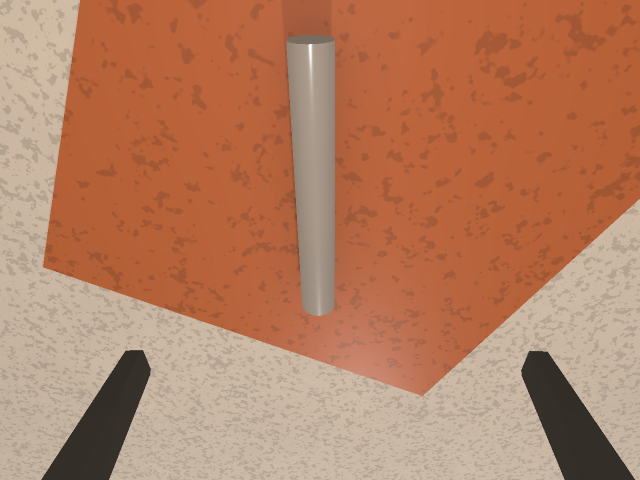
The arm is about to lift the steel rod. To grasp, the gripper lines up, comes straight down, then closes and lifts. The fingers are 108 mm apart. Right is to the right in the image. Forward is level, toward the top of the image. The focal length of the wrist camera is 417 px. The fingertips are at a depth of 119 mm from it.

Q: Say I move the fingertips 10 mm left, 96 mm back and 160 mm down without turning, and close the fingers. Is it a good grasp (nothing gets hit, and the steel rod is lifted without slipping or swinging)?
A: No.

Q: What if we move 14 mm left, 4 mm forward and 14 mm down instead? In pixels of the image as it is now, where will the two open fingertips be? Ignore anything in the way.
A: [116, 314] and [465, 314]

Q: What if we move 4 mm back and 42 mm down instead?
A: [190, 275] and [478, 274]

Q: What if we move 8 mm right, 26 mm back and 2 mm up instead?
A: [190, 416] and [528, 419]

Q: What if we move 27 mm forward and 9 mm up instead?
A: [106, 316] and [573, 316]

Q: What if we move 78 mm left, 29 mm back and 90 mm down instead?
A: [71, 250] and [282, 249]
